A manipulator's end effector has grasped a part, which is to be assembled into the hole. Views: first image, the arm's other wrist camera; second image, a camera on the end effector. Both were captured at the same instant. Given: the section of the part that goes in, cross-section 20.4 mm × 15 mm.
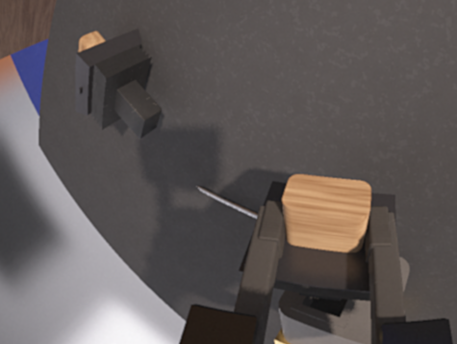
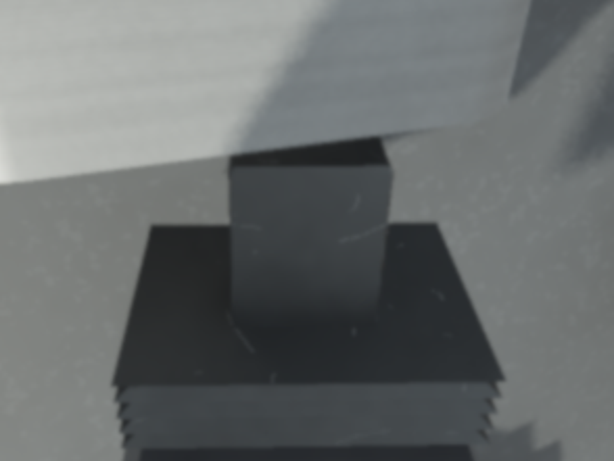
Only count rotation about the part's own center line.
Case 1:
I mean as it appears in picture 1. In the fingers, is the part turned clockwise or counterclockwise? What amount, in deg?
Clockwise, 5°
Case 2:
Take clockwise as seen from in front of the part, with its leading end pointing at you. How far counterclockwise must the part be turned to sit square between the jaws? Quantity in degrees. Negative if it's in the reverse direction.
-5
